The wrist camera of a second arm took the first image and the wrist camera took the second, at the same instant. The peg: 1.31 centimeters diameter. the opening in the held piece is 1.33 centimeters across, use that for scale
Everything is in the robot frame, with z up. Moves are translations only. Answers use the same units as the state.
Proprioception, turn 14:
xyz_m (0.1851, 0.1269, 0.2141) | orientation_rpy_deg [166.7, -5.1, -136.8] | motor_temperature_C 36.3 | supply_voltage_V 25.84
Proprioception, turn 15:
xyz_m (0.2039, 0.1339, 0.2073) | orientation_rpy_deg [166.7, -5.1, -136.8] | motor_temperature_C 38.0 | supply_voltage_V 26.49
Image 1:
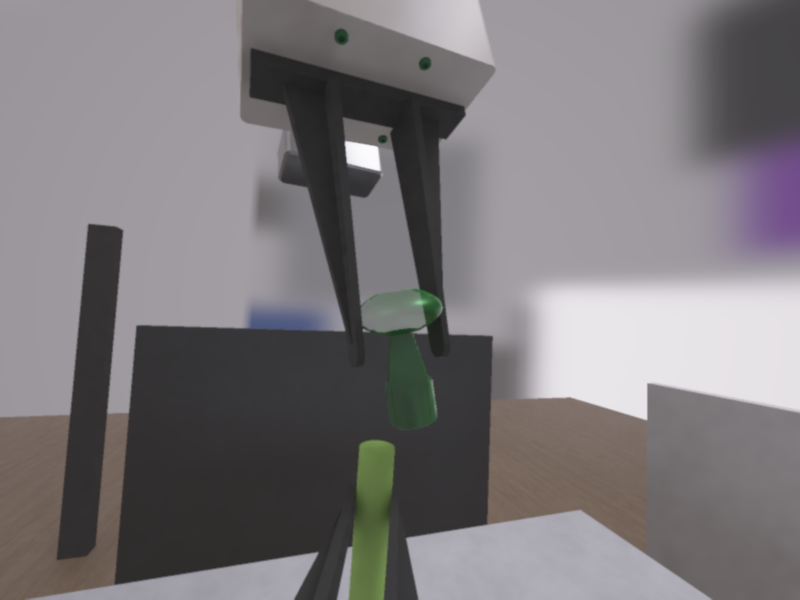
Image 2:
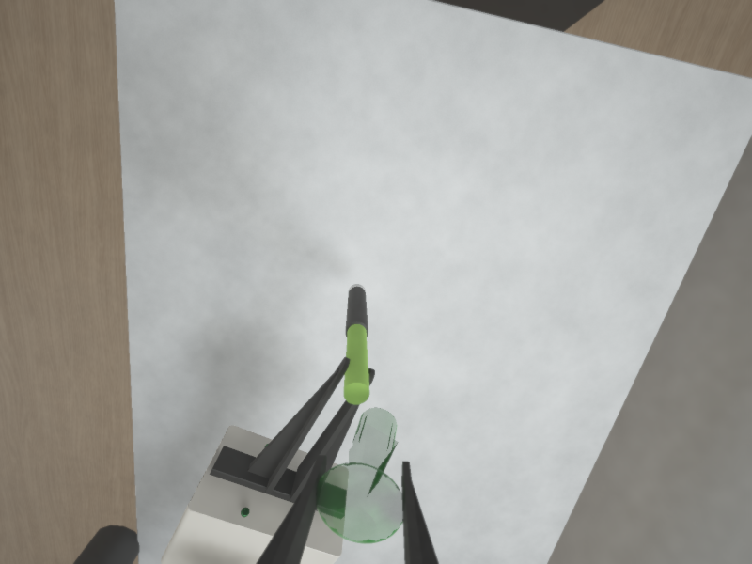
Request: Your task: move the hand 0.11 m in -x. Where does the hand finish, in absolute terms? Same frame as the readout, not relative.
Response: (0.0939, 0.1339, 0.2073)

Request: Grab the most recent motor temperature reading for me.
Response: 38.0 C

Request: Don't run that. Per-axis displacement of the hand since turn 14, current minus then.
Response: (0.0188, 0.0070, -0.0068)
